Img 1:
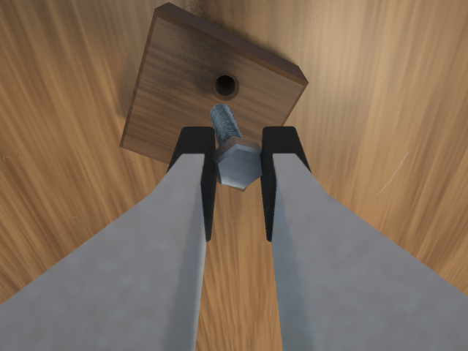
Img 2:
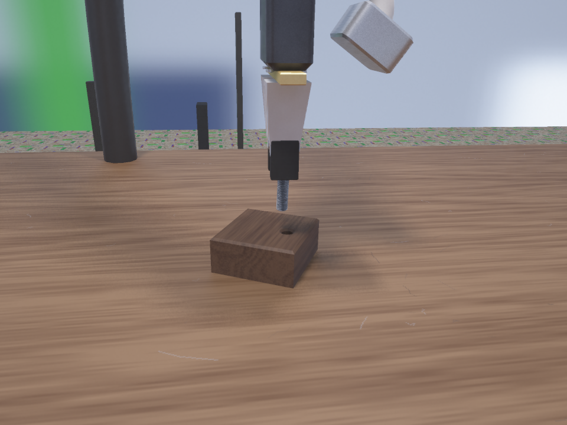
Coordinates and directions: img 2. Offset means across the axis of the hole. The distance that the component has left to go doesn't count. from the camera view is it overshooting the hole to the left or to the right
to the left
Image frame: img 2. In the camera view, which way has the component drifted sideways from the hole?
To the left
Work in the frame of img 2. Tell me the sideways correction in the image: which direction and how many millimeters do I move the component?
Right, 4 mm
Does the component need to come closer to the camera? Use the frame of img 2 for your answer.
Yes.
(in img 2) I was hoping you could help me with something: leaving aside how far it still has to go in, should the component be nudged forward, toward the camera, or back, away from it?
forward
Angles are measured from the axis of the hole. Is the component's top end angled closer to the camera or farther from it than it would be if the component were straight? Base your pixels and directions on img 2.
It's angled closer to the camera.
